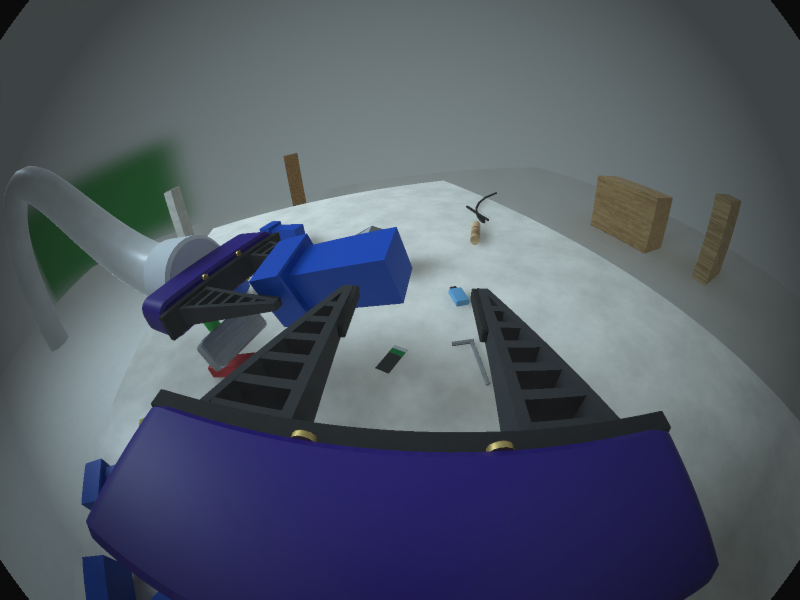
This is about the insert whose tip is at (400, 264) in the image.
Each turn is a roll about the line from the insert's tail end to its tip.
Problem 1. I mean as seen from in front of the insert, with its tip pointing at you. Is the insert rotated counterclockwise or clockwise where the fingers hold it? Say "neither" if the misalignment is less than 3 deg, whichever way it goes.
counterclockwise
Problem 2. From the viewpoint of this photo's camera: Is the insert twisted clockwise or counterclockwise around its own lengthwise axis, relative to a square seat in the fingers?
counterclockwise
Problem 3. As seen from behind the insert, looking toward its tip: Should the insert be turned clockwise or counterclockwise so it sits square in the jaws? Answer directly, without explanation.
counterclockwise
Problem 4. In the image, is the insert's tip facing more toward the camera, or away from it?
toward
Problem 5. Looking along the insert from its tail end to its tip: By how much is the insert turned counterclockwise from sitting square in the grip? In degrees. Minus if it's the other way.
-12.5
